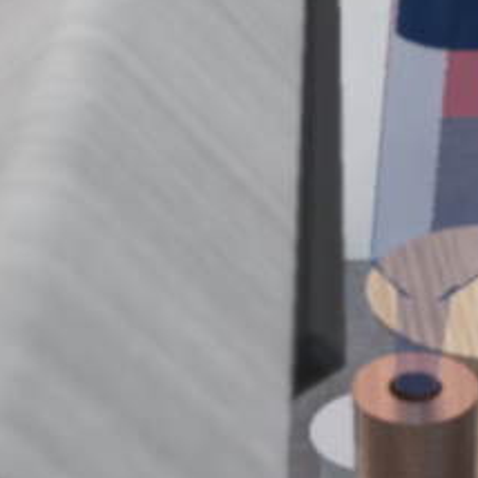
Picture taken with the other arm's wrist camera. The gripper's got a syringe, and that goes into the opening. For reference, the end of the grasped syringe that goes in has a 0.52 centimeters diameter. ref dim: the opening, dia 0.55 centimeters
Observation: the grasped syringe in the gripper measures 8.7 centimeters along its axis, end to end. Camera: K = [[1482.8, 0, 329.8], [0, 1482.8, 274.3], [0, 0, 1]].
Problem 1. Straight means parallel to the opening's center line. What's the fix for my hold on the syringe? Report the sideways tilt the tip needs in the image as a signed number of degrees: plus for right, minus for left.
5°
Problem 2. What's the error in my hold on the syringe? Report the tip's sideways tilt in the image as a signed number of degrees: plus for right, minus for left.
-5°
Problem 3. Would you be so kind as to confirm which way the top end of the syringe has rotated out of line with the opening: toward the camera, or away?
Away
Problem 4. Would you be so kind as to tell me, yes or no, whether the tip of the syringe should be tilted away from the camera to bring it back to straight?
Yes
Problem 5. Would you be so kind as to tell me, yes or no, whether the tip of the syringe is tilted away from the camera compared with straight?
No
